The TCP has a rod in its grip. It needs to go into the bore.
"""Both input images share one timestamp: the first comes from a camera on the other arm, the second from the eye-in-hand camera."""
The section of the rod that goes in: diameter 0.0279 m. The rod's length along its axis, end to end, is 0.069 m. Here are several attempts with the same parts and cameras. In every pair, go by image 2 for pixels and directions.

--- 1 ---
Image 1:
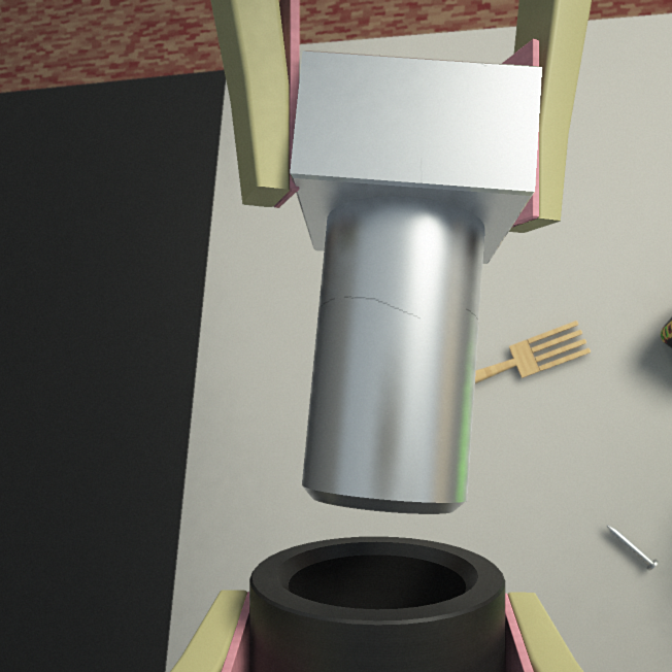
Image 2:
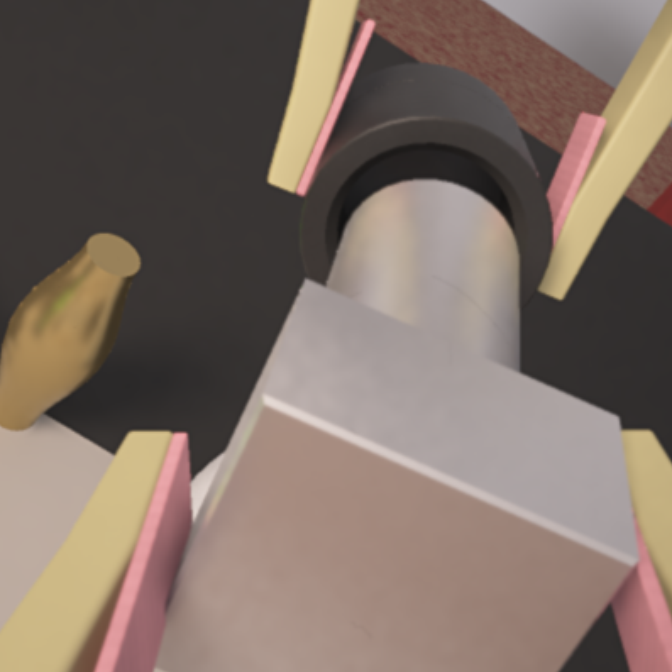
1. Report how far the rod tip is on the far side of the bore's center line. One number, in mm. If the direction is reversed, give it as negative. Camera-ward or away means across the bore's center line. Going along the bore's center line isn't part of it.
-3
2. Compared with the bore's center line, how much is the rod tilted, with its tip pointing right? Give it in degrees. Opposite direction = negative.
7

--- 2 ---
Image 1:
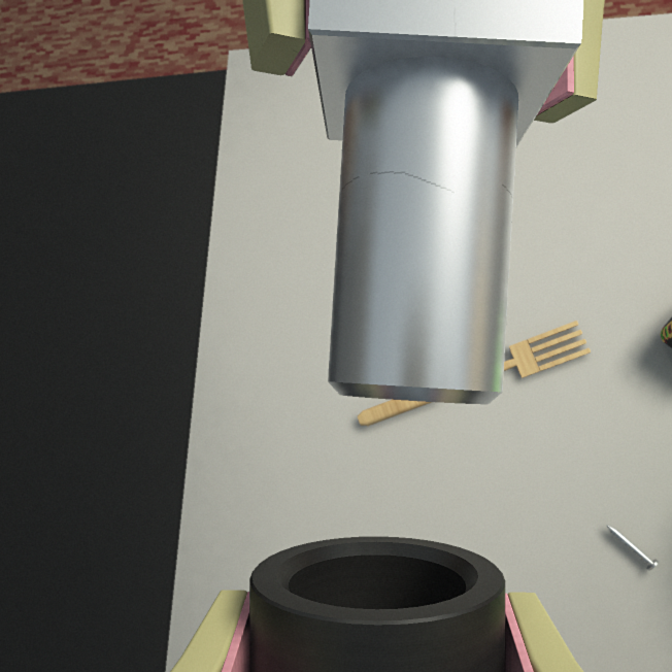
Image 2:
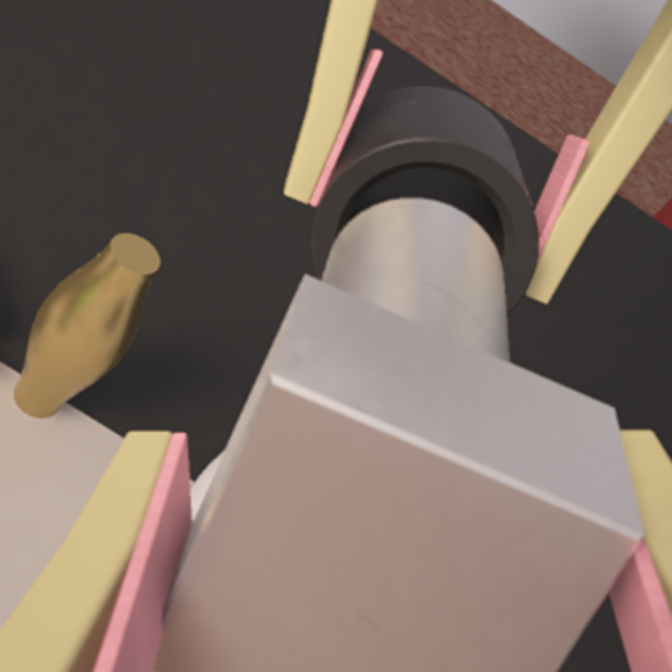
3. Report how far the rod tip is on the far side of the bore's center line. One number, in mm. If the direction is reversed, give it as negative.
-9
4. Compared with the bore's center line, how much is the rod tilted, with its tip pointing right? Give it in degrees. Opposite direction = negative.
4
